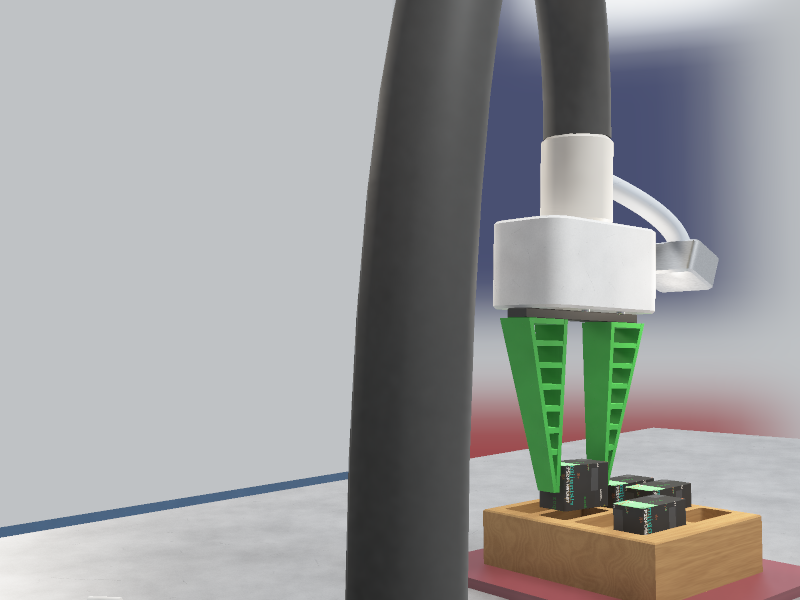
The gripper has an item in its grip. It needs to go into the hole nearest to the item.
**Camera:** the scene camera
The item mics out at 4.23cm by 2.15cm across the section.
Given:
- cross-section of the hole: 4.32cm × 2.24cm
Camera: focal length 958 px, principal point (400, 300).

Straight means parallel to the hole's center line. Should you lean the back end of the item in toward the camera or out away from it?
toward
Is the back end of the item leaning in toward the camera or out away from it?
away
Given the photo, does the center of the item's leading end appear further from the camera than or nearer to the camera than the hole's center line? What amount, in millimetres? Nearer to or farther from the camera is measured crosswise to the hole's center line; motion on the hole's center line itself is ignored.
Can't tell exactly from this view: somewhere between 4.0 mm nearer and 9.0 mm further. A closer look or another angle would help.
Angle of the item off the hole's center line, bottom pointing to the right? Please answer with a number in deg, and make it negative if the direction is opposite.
-2
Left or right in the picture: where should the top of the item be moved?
Left
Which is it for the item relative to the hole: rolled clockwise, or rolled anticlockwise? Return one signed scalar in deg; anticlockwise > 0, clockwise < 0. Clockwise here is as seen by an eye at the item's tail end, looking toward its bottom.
0
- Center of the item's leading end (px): (573, 506)
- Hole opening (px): (574, 512)
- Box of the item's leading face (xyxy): [537, 501, 609, 511]
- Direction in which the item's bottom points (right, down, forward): [-0.02, 1.00, -0.05]
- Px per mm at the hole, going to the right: 1.6
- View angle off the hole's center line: 79°
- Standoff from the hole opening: 4.0 mm
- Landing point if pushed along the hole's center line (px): (574, 512)
